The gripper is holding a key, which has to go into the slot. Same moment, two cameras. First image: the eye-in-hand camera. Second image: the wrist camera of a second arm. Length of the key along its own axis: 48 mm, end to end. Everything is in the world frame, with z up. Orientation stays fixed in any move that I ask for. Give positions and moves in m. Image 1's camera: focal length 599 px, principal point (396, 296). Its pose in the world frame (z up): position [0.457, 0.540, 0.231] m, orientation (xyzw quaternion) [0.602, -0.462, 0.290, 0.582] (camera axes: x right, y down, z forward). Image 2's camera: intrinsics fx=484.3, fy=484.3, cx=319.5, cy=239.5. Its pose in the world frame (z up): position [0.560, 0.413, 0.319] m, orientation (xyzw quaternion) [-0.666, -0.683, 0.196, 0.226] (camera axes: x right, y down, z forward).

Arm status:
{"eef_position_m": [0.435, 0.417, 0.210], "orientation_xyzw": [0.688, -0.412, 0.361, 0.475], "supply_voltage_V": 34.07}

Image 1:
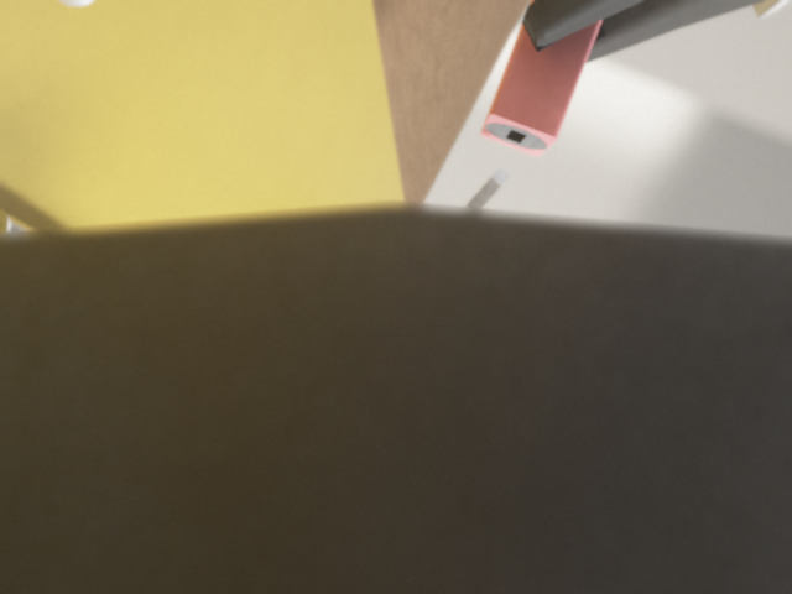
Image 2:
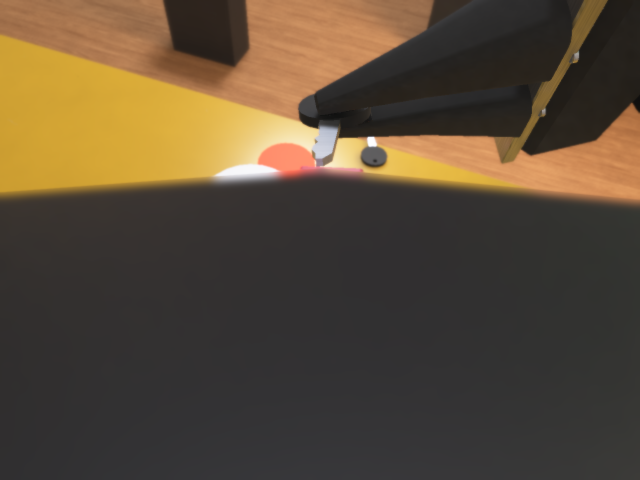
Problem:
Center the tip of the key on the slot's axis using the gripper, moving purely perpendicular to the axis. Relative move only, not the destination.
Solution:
[0.001, 0.005, 0.000]
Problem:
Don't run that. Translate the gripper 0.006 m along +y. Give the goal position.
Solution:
[0.435, 0.423, 0.210]
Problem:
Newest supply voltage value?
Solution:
34.07 V
